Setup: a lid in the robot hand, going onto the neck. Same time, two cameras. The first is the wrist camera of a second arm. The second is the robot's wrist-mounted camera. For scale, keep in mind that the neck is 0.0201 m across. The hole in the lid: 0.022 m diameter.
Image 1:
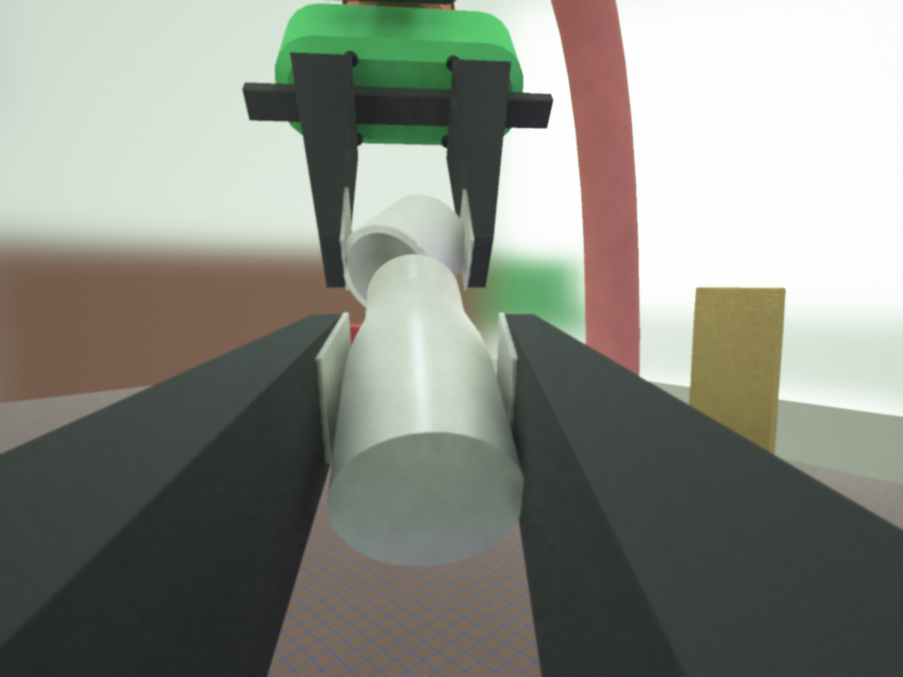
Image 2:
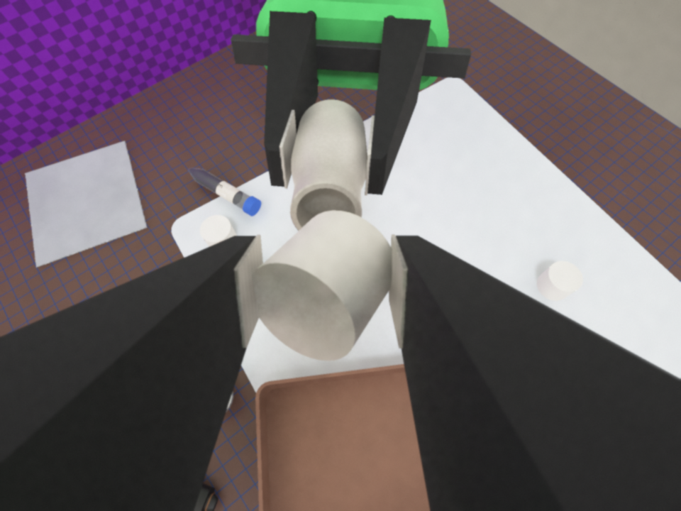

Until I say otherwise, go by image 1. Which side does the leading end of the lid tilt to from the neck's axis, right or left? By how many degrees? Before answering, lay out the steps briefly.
Leading end at [386, 275]
20 mm back along its center line: [420, 244]
If it were straight, that would be at [387, 243]
The difference has a component of 33.0 px right
At about 3.64 px/mm, that's 33.0 / 3.64 = 9.1 mm
Its tail end leans asin(9.1 / 20) = 27° that way, so its leading end points left
So: left, 27 degrees
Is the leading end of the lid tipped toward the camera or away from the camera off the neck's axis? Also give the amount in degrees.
away, 2 degrees
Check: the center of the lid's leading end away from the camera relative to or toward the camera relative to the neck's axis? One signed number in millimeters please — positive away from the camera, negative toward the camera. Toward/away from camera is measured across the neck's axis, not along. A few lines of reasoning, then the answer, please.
Image 1: leading end at [386, 275], neck at [413, 295]
Image 2: leading end at [348, 256], neck at [326, 214]
Let g be the gap along the axis, d the offset away from image 1's camera, and s the offset to the right in image 1
s ≈ -6.1 mm
In image 1 it looks 5.4 mm out along the axis: 0.48 g - 0.88 d - 0.05 s = 5.4
In image 2 it looks 10.1 mm out along the axis: 0.54 g + 0.84 d + 0.07 s = 10.1
Solving: g = 15.4 mm, d = 2.6 mm
So: 2.6
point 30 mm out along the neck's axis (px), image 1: [410, 242]
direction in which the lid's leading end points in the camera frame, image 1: [-0.37, 0.51, -0.77]
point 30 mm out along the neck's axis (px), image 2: [320, 289]
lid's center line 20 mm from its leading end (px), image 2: [306, 306]
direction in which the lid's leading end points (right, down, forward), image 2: [0.46, -0.53, 0.71]
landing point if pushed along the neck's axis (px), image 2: [348, 222]
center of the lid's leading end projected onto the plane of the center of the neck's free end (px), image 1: [386, 306]
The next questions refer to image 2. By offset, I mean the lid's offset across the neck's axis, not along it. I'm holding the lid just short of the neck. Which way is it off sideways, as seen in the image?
Right.
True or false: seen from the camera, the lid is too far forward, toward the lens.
False
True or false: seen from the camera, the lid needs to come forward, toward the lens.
True
